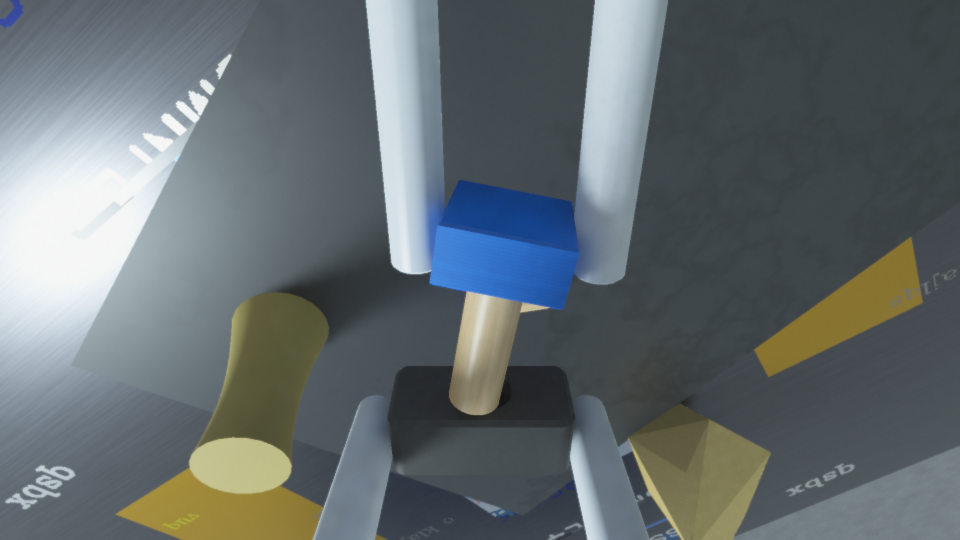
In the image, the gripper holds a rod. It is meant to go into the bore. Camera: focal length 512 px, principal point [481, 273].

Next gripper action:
Tilt the rod's tail end 9 degrees to the left and 3 degrees toward the viewer, pivoting on its tip. Move the rod 3 mm to the right and 4 mm away from the viewer. Then push it straight in.

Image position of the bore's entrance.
[487, 391]

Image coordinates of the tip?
[472, 401]

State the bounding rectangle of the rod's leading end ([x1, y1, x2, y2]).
[454, 389, 490, 415]

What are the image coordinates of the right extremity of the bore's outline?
[512, 391]

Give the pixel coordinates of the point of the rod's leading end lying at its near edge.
[472, 414]

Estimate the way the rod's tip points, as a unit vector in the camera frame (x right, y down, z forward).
[-0.16, 0.86, 0.48]

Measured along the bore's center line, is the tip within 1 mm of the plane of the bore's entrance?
yes

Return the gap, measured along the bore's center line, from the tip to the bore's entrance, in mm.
1 mm

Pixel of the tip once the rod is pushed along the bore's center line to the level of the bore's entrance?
[473, 404]

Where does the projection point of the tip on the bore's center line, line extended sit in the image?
[487, 388]

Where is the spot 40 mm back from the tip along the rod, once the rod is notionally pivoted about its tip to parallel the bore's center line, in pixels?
[470, 231]
